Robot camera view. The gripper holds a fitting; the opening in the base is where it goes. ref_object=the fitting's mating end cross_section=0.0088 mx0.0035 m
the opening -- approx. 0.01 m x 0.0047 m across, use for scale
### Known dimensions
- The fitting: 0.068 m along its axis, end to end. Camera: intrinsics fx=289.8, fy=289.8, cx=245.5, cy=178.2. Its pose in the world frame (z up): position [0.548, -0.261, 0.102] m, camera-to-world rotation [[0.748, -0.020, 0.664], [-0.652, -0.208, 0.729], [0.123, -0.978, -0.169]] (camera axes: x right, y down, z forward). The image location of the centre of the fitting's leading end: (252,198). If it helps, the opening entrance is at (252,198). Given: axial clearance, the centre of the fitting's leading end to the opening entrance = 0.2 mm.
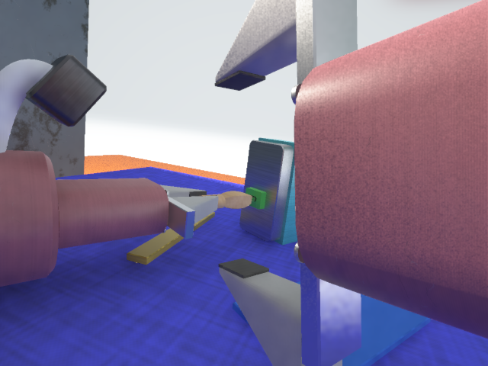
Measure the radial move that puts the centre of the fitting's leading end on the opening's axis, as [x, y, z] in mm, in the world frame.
[0.0, -0.1, 0.0]
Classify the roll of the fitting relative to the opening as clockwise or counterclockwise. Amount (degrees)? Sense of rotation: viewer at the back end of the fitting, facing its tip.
Hard to tell from this view: probably between 13° clockwise and 23° counterclockwise. I'd look again from closer, or from another side.
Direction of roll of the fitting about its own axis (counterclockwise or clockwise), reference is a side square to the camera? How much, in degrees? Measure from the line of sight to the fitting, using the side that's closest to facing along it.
Hard to tell from this view: probably between 34° clockwise and 3° counterclockwise. A closer look or another angle would help.
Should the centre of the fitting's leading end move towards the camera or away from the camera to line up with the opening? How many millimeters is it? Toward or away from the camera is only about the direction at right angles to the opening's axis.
towards, 0.1 mm
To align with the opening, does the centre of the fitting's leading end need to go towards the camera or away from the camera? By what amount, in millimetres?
towards, 0.1 mm
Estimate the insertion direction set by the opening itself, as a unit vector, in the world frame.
[1.00, 0.00, 0.00]
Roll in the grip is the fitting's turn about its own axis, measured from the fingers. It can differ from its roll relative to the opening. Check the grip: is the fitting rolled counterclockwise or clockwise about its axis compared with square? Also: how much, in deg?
Can't tell exactly from this view: probably between 14° clockwise and 23° counterclockwise. I'd look again from closer, or from another side.
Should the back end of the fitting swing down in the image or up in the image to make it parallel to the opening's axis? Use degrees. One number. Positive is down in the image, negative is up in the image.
0
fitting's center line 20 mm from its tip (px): (235,199)
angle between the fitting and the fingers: 1°
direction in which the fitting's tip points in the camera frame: [0.75, -0.02, 0.66]
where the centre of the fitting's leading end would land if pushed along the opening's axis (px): (252,198)
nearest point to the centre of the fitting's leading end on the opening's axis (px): (252,198)
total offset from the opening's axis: 0.1 mm
